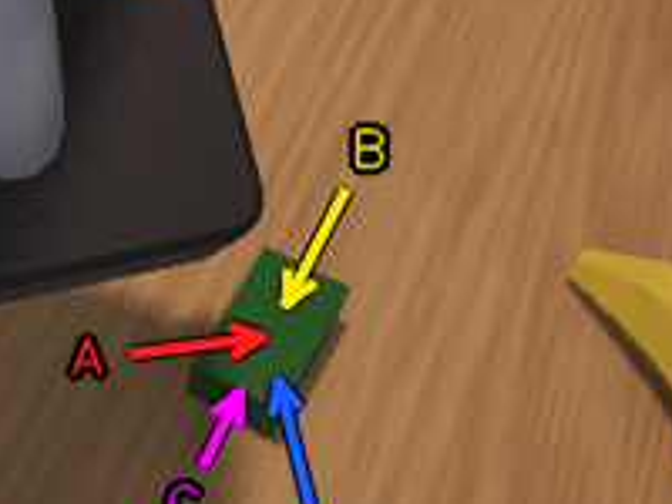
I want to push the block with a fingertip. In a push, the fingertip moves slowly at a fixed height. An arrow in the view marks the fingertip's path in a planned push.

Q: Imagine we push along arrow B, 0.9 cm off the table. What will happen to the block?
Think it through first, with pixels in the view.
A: The push goes from (344, 192) to (287, 302).
In the view, it goes mostly down.
The center of mass is at (268, 340).
The push's line passes through the center of mass.
Pushing down, through the center of mass, slides it with almost no turn.
Answer: It slides along with almost no turn.
